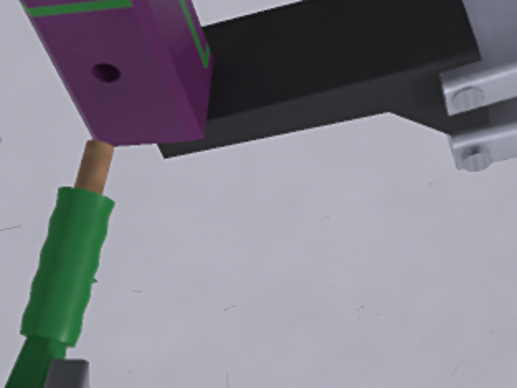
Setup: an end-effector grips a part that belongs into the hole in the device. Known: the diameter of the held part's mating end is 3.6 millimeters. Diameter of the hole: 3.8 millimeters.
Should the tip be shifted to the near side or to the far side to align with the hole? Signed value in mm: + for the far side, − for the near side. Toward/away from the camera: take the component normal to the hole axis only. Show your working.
Tip at (100, 144), hole at (105, 73)
Gap along the axis ≈ 12.0 mm
Pushed straight in, it lands at (115, 71)
Its miss has a component of 3.6 px to the near side
Scale that way ≈ 4.86 px/mm
Offset = 3.6 / 4.86 = 0.7 mm
=> 0.7
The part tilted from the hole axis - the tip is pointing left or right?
right
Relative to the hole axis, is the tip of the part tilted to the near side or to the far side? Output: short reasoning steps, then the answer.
If it were straight, the part would be seen about 54° from end-on
It's seen about 74° from end-on
Its tail end leans 74 - 54 = 20° to the far side, so its tip points to the near side
=> near side
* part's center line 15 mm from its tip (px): (68, 261)
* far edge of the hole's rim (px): (104, 82)
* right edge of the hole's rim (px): (120, 76)
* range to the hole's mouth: 14.9 cm
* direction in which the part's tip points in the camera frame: [0.22, -0.92, 0.31]
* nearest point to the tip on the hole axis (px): (91, 146)
